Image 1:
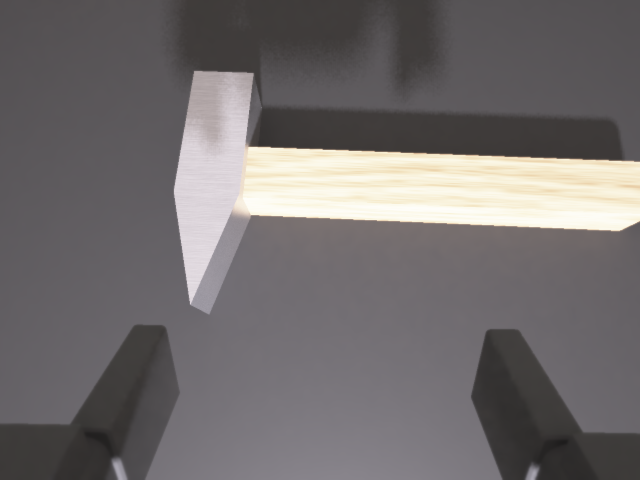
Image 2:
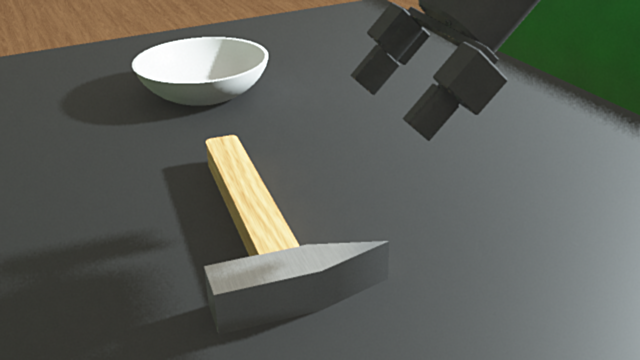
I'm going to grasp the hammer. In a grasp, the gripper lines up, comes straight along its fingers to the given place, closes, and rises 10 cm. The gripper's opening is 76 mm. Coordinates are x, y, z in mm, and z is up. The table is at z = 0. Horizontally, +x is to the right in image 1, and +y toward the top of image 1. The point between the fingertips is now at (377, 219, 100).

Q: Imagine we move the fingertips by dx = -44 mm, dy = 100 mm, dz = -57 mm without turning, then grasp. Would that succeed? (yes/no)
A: no

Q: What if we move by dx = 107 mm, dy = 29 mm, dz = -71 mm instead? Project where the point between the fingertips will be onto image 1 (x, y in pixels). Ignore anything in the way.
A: (573, 295)

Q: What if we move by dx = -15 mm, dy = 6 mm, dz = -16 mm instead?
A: (272, 344)

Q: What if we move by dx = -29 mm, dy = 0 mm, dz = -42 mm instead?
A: (241, 365)

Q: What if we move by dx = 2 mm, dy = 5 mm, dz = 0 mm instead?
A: (331, 342)

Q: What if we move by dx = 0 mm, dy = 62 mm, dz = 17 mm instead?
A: (324, 110)

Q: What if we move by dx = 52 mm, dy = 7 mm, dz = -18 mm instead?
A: (501, 338)

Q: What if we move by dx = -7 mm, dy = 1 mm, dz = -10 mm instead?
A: (299, 358)
